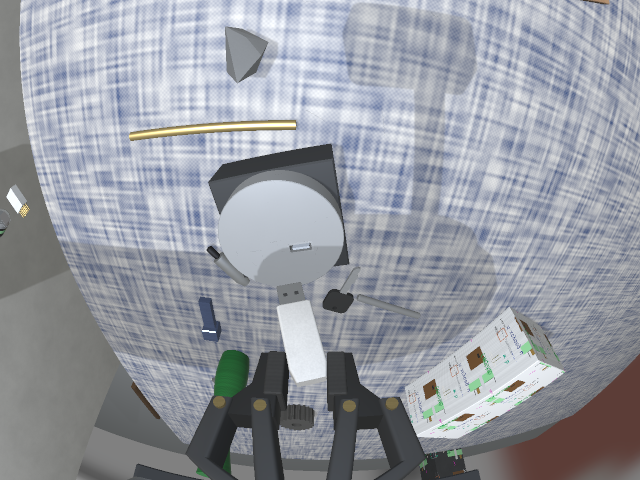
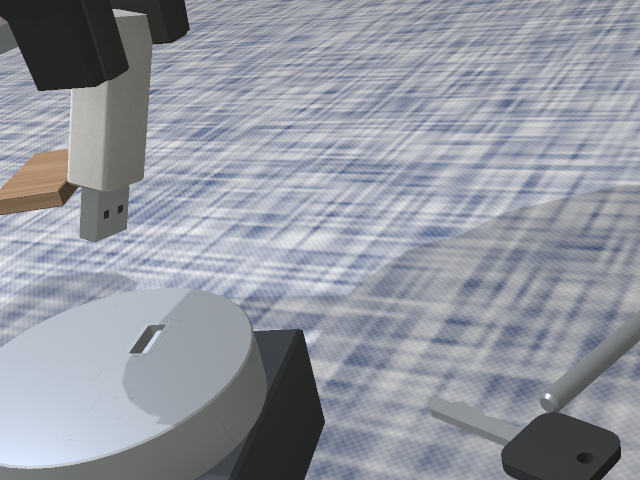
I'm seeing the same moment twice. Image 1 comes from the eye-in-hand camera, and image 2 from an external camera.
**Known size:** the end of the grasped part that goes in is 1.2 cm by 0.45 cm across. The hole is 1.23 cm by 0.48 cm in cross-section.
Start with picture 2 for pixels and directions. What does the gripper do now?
Tilt the grasped part's rear end 20° to the left, pivoting on its tip. Turn it 9° anticlockwise, as seen from its rear end. Shift the grasped part 2 mm to the right and 4 mm away from the viewer. Then push it straight in.

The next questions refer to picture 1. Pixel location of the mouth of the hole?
[300, 247]

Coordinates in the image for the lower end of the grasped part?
[288, 286]

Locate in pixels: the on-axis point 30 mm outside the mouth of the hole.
[297, 283]

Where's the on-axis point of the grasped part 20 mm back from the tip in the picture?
[297, 322]

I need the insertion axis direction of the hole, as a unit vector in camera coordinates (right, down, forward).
[0.00, -0.56, 0.83]

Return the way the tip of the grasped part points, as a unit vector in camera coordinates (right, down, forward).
[-0.24, -0.72, 0.64]

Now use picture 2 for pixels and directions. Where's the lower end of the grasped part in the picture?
[103, 233]

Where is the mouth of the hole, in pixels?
[147, 338]

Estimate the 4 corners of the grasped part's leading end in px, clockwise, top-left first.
[78, 238], [110, 225], [127, 229], [95, 242]

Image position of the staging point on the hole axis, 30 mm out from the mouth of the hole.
[111, 227]

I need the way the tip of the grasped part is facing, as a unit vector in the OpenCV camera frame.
[-0.12, 0.94, 0.32]

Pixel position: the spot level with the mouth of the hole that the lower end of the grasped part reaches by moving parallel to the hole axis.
[141, 349]

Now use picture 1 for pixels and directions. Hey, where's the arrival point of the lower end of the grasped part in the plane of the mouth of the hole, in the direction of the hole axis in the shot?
[293, 249]
